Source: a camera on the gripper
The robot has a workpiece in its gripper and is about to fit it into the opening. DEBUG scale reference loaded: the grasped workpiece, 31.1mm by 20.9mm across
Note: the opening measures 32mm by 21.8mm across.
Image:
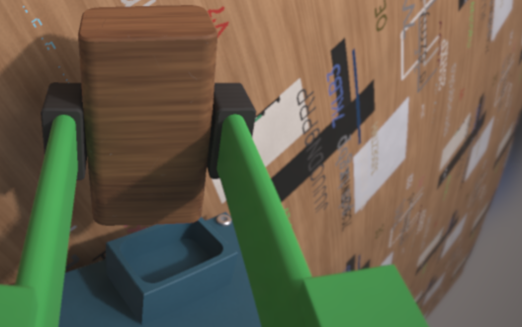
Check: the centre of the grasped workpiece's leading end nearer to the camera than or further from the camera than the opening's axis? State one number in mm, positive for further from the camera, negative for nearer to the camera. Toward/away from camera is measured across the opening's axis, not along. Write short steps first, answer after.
Tip at (146, 200), opening at (171, 248)
Gap along the axis ≈ 25.9 mm
Pushed straight in, it lands at (143, 259)
Its miss has a component of 12.8 px nearer to the camera
Scale that way ≈ 2.14 px/mm
Offset = 12.8 / 2.14 = 6.0 mm
Answer: -6.0

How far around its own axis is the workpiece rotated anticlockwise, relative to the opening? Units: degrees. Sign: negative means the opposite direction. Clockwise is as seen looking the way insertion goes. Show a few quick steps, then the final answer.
Across its tip, its midline runs from (95, 201) to (196, 198)
Matched to the opening, that would run from (100, 218) to (188, 183)
So it's rolled about 27° clockwise
Answer: -27

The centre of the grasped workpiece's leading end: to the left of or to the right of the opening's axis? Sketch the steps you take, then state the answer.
Tip at (146, 200), opening at (171, 248)
Gap along the axis ≈ 25.9 mm
Pushed straight in, it lands at (143, 259)
Its miss has a component of 27.7 px to the left
Scale that way ≈ 3.01 px/mm
Offset = 27.7 / 3.01 = 9.2 mm
Answer: left

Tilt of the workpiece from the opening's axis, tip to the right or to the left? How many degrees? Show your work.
Tip at (146, 200)
50 mm back along its center line: (146, 45)
If it were straight, that would be at (152, 40)
The difference has a component of 5.1 px to the left
At about 4.15 px/mm, that's 5.1 / 4.15 = 1.2 mm
Its back end leans asin(1.2 / 50) = 1° that way, so its tip points to the right
Answer: right, 1°

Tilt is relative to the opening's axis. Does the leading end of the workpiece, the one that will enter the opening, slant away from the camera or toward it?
away
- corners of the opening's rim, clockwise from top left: (114, 244), (192, 214), (228, 250), (146, 287)
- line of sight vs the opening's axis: 44°
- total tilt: 4°
